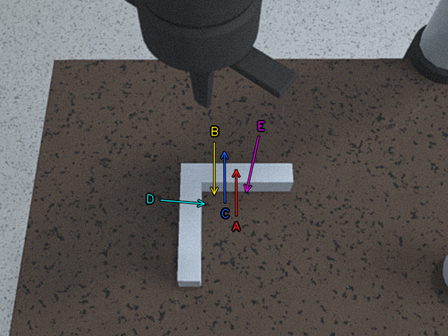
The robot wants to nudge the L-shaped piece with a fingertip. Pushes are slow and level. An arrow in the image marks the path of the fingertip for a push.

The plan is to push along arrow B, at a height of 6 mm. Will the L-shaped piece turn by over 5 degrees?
No
